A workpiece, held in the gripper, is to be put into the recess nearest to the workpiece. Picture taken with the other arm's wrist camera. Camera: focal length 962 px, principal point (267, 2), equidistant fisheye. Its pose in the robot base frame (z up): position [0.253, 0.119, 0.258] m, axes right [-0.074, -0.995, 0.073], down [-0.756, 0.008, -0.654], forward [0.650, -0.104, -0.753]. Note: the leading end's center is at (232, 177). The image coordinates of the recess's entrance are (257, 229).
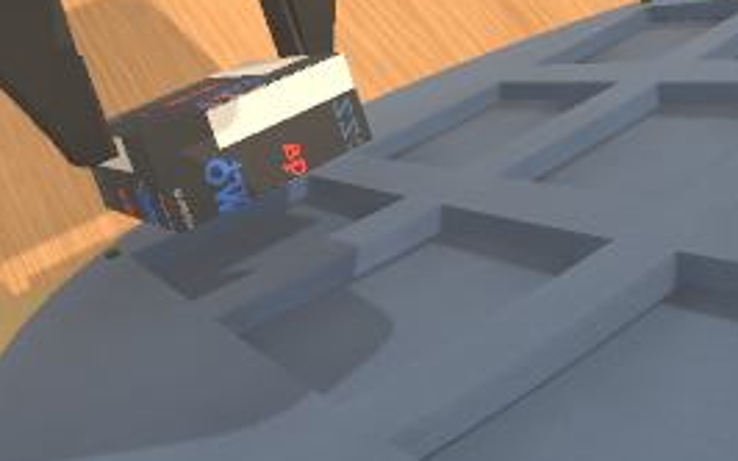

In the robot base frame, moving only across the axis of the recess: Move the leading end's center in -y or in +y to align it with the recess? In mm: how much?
-y, 1 mm

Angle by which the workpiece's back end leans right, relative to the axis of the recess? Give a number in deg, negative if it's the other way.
0

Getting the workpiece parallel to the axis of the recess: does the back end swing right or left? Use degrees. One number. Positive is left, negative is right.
0

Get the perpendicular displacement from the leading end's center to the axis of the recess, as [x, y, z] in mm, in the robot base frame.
[-5.2, -1.3, 6.3]

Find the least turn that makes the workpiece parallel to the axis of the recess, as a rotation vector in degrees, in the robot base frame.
[0, 0, 0]

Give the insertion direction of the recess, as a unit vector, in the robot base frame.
[-0.69, -0.33, -0.64]

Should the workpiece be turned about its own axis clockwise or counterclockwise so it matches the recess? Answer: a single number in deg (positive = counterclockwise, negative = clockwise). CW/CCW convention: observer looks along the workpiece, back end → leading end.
-5

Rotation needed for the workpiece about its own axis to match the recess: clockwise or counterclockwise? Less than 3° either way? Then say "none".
clockwise

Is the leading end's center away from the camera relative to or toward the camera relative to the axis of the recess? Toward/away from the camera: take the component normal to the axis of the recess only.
away

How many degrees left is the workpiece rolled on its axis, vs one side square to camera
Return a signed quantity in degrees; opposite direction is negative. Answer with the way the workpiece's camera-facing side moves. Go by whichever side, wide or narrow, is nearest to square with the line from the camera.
-21

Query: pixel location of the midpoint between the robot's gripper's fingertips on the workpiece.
(208, 114)

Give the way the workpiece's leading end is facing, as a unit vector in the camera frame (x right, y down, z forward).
[0.33, 0.94, 0.06]

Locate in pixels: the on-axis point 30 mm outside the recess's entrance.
(211, 104)

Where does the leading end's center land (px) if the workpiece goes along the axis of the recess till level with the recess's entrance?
(248, 222)

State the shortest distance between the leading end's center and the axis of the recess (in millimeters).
8 mm
